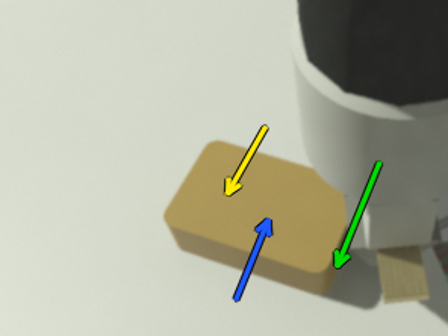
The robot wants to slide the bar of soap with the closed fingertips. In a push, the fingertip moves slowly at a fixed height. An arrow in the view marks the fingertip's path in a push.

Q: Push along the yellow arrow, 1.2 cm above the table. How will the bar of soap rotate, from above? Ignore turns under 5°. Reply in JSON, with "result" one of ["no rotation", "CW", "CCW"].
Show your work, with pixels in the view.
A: The push goes from (265, 127) to (227, 193).
In the view, it goes mostly down.
The center of mass is at (266, 215).
The push's line passes left of the center of mass.
Pushing down, left of the center of mass, turns it counterclockwise.
Answer: {"result": "CCW"}
